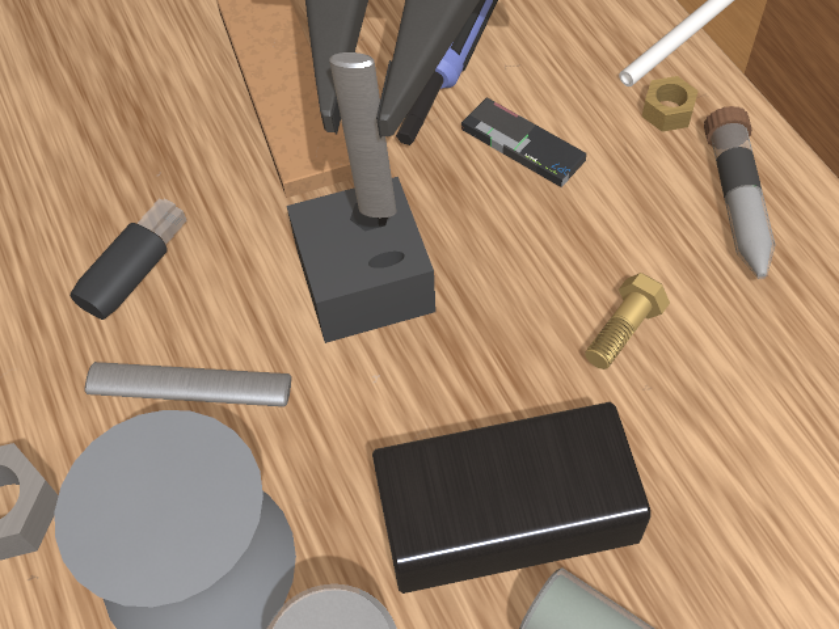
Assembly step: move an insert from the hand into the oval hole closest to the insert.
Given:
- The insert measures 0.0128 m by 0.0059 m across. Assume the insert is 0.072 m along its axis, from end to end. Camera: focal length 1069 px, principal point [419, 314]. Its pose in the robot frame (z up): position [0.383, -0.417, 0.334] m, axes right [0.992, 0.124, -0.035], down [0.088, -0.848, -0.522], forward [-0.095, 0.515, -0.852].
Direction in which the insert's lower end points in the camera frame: [0.07, 0.51, 0.86]
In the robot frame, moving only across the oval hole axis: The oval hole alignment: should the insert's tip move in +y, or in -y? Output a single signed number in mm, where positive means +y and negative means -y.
-5.8
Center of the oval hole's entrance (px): [386, 259]
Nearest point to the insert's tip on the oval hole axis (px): [382, 226]
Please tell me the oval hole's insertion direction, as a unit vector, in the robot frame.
[0.00, 0.00, -1.00]
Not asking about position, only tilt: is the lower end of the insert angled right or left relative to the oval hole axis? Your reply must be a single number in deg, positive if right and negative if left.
2.0
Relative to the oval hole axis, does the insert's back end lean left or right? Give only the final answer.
Left
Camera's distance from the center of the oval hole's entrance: 37.3 cm
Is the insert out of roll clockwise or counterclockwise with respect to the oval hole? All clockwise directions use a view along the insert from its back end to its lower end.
Clockwise
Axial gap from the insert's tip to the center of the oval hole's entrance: 19.4 mm
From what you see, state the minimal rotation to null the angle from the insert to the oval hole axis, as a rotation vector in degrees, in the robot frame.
[-1, 2, 0]
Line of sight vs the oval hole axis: 34.6°
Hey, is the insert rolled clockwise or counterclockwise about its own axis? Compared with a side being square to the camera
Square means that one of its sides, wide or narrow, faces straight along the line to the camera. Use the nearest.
Clockwise
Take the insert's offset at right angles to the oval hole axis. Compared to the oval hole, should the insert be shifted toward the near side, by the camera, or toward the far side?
Toward the near side, 6.2 mm.
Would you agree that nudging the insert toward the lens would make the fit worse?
No
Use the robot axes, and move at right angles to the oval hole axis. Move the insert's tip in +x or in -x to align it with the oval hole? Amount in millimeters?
2.4 mm +x
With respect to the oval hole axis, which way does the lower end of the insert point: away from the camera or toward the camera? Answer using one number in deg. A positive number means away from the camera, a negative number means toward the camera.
0.4
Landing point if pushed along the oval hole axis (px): [381, 245]
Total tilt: 2.1°
